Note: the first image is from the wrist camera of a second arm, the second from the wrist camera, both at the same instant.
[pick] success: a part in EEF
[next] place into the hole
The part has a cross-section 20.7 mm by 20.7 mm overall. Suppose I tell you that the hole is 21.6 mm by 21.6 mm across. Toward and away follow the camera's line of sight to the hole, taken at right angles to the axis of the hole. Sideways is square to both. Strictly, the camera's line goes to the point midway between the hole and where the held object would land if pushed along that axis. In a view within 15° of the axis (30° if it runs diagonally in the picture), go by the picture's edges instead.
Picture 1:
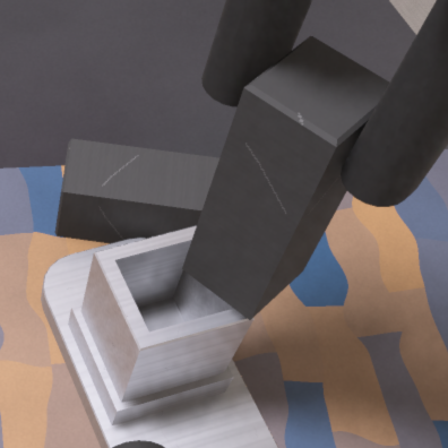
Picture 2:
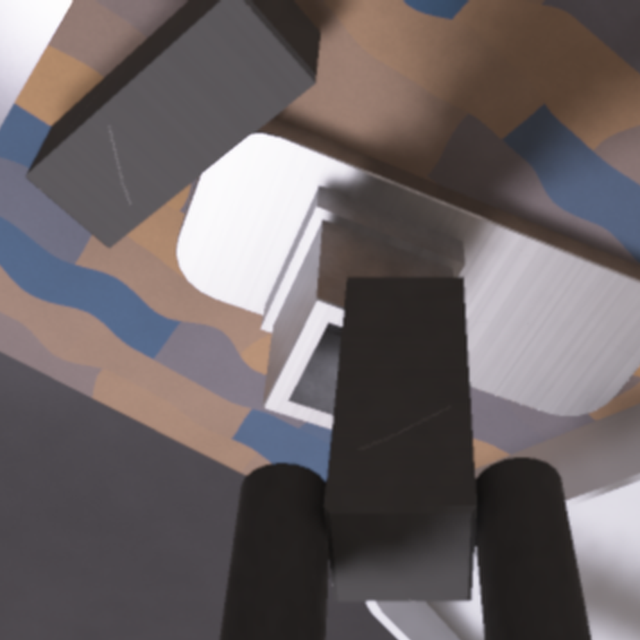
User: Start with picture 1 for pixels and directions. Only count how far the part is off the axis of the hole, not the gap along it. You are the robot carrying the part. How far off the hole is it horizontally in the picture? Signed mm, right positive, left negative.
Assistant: +13.9 mm
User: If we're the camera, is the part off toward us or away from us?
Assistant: away from us
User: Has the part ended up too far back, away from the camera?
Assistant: Yes
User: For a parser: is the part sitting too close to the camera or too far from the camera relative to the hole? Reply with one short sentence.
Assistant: It is too far from the camera.
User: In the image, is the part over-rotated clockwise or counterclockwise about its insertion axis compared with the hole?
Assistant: counterclockwise
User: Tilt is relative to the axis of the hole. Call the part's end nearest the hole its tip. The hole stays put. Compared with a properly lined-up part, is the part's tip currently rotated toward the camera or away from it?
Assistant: The tip is rotated 2° toward the camera.
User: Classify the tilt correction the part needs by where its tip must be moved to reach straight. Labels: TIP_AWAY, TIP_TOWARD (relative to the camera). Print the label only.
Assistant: TIP_AWAY
